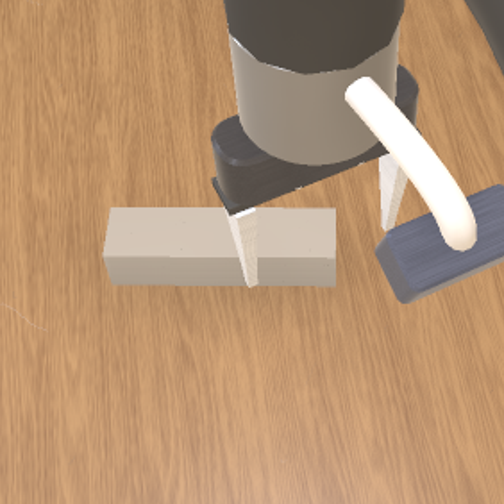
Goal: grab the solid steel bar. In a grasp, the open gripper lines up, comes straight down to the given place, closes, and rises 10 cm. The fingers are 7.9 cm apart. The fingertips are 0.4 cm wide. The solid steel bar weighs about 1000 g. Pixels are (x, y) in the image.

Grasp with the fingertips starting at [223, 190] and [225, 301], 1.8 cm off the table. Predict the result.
It's held firmly, and lifts cleanly.
